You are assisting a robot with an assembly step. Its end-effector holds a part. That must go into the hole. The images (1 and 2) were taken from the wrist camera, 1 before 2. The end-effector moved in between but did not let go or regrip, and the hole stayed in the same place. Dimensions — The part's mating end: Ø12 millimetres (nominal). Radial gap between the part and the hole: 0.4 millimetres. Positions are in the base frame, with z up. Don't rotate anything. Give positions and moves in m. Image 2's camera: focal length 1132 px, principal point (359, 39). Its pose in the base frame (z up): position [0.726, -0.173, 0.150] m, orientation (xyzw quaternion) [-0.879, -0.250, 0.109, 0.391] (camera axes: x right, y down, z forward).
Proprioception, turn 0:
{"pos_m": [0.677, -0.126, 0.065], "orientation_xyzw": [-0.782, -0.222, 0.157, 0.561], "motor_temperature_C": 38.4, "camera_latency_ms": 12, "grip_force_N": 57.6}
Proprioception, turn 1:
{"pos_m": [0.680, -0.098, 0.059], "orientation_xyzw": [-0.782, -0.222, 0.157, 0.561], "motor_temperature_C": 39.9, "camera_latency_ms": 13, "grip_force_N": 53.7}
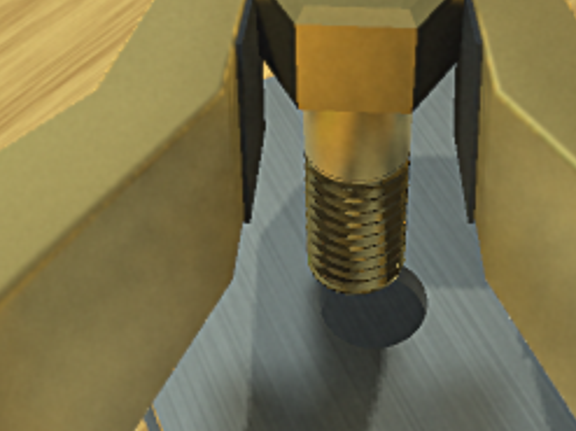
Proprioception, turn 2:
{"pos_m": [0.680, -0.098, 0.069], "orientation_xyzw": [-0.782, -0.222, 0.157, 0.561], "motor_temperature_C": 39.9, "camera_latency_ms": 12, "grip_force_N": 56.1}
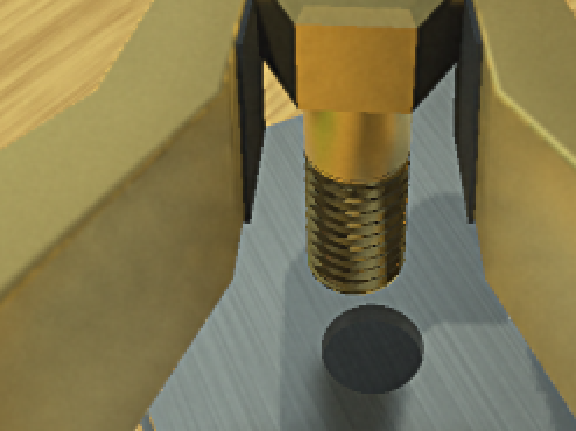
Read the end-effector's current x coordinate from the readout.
0.680 m
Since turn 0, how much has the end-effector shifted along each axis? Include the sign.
[0.003, 0.028, 0.004]
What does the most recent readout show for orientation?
[-0.782, -0.222, 0.157, 0.561]
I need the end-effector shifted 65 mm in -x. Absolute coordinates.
[0.615, -0.098, 0.069]
